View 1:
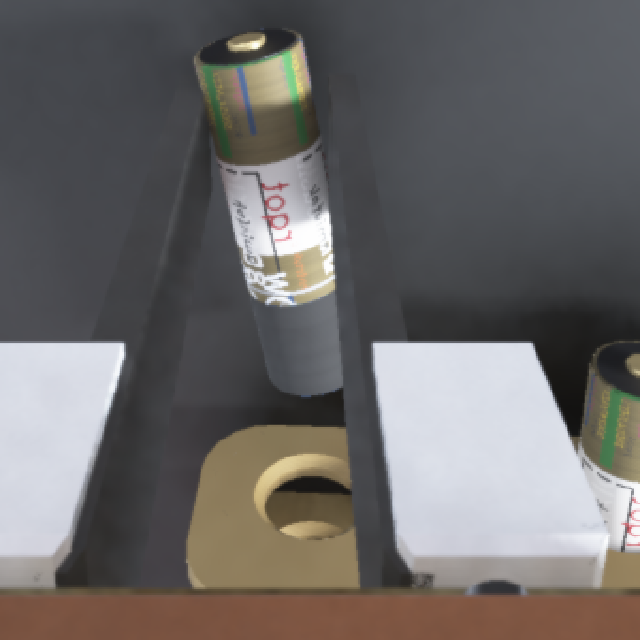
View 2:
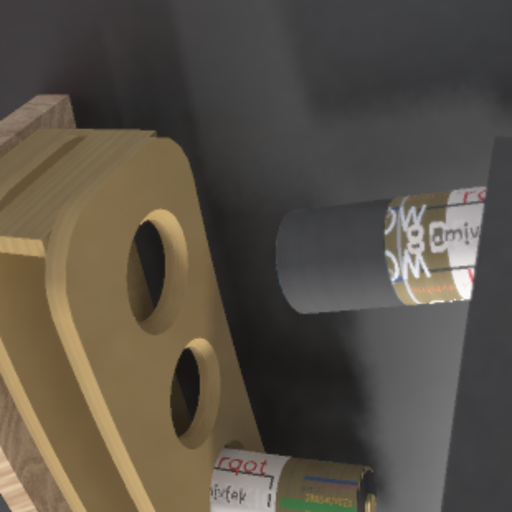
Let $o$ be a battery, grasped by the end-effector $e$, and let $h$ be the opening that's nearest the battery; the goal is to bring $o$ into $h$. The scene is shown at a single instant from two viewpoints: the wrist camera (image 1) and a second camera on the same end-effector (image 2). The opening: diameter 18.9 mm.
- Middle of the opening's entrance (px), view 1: (312, 494)
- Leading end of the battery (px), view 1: (316, 365)
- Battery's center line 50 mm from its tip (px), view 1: (264, 128)
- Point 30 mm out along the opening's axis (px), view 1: (313, 367)
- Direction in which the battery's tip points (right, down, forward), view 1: [0.18, 0.91, 0.37]
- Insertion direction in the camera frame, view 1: [0.00, 0.92, 0.38]
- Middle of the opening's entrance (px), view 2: (159, 272)
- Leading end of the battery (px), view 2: (298, 262)
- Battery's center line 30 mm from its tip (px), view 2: (460, 244)
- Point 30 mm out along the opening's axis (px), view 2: (312, 285)
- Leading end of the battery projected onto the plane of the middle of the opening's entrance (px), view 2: (175, 252)
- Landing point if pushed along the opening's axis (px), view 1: (315, 469)
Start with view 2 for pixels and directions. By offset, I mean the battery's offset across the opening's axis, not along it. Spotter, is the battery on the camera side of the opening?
No
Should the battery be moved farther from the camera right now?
No
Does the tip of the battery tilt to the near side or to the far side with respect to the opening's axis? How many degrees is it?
Far side, 6°
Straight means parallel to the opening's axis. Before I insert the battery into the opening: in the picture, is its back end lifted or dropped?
Lifted
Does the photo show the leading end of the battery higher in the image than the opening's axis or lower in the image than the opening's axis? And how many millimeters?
Higher, 4 mm
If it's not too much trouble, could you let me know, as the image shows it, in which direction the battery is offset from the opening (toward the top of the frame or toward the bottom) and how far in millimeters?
Toward the top of the frame, 4 mm
